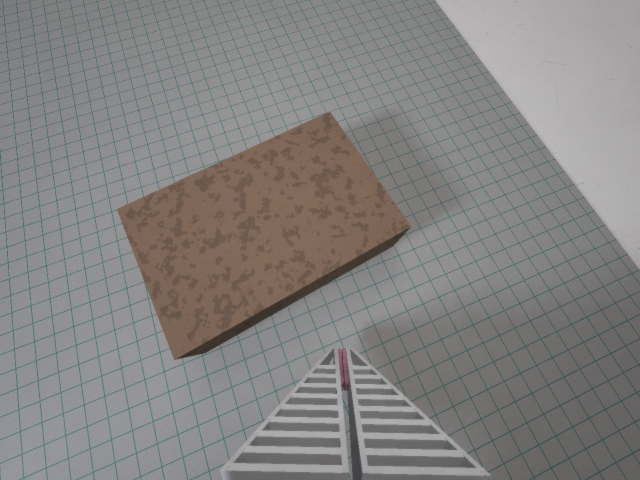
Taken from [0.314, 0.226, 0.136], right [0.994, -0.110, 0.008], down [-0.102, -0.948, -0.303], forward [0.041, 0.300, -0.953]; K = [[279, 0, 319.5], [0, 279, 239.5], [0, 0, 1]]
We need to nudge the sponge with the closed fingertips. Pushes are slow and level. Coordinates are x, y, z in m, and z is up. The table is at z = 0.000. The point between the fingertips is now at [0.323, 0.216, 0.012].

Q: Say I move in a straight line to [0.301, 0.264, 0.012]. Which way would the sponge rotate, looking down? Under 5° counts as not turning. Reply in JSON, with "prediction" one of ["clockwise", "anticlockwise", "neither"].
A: {"prediction": "neither"}
